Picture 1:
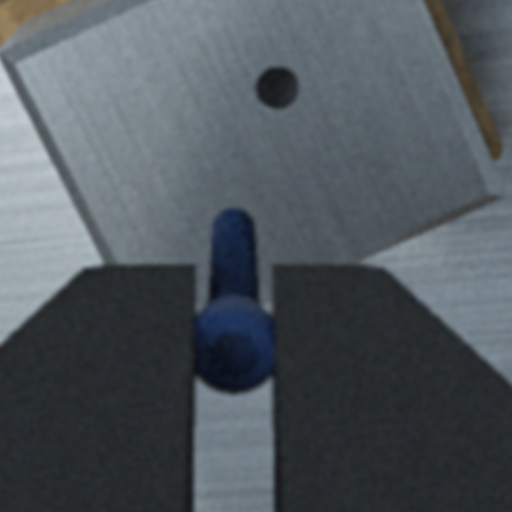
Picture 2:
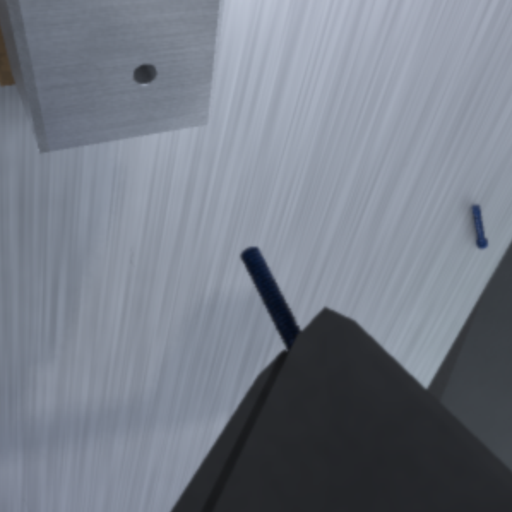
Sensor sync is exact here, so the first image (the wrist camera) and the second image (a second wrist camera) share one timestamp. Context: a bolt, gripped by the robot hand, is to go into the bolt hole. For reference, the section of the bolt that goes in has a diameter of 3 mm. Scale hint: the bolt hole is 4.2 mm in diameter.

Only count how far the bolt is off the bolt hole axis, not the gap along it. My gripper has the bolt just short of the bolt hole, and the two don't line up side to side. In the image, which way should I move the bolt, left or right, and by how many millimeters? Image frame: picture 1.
Right, 4.9 mm
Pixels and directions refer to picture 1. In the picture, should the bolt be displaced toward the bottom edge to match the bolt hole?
No
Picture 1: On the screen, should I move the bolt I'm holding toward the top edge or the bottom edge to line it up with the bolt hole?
top
